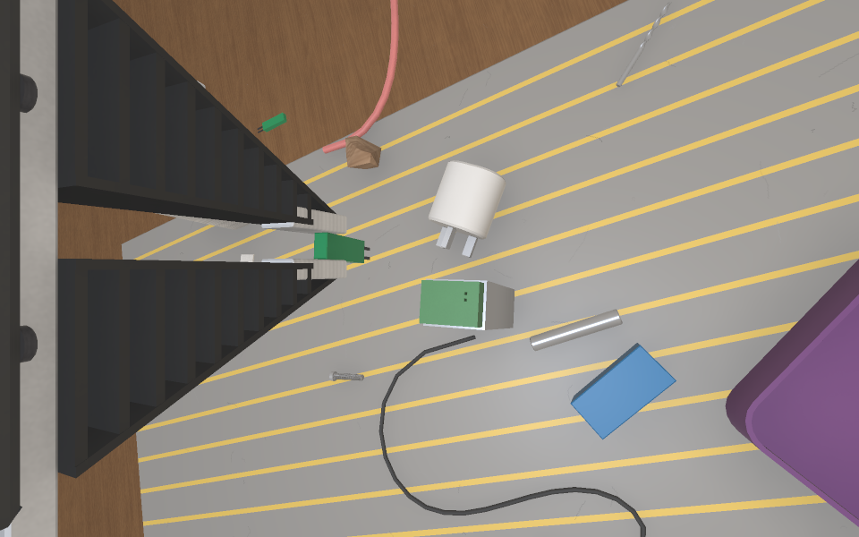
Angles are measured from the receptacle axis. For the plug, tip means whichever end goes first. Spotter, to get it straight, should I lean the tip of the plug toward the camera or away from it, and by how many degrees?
Toward the camera, 7°
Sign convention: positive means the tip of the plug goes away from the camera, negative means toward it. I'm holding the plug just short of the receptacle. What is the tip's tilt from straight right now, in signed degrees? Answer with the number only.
7
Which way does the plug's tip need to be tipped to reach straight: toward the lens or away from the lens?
Toward the lens, by 7°.
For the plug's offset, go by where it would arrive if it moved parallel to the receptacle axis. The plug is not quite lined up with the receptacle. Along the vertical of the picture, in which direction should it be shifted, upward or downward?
Downward
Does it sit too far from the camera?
Yes.
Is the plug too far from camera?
Yes
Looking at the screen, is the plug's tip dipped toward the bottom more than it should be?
No
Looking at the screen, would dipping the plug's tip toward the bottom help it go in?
Yes
